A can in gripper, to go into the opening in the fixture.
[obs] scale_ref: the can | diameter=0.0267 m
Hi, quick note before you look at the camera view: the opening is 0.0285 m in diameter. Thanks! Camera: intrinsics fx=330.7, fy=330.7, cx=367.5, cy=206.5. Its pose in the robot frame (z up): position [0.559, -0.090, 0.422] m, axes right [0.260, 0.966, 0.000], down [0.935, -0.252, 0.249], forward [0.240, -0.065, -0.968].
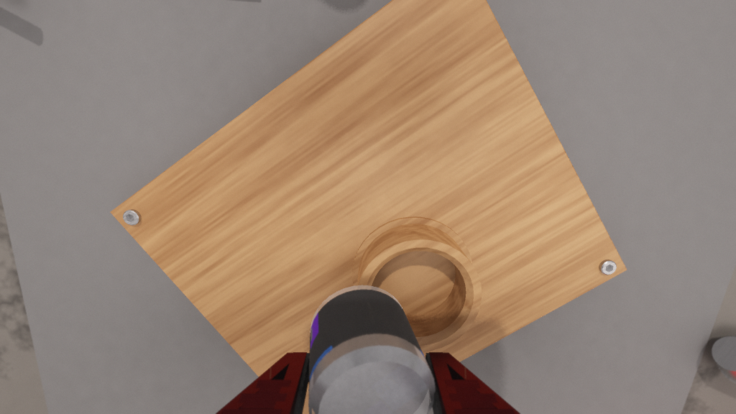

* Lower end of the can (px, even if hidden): (358, 324)
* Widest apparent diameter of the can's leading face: 80 px
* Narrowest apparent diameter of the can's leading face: 68 px
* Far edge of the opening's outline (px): (422, 340)
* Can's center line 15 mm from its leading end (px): (365, 361)
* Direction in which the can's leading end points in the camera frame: [-0.15, -0.26, 0.95]
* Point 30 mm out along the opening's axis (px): (440, 374)
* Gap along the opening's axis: 0.48 cm
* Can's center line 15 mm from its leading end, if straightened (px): (356, 361)
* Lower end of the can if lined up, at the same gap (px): (421, 307)
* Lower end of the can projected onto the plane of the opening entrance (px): (358, 314)
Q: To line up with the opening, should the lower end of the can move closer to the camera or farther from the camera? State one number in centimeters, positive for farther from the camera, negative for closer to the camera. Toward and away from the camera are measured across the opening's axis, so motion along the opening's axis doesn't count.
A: -0.33
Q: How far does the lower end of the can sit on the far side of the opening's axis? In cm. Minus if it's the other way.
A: +0.33
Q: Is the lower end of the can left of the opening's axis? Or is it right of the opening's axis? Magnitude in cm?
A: 1.83 cm left
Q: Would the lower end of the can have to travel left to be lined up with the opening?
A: No
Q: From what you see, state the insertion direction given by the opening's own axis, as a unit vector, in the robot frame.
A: [0.00, 0.00, -1.00]
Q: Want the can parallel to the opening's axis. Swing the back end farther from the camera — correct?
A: No
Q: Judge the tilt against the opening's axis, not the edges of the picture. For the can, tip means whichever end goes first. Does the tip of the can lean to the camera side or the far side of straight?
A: It leans to the camera side, by 2°.
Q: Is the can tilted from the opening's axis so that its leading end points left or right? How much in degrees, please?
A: 8° left
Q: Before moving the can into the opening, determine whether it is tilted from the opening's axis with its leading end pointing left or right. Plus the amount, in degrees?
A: 8° left
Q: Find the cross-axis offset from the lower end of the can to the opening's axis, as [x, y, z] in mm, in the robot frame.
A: [-0.5, 18.6, 0.0]
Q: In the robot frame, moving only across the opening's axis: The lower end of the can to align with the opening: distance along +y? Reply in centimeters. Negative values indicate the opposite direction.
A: +1.86
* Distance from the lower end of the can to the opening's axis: 1.86 cm
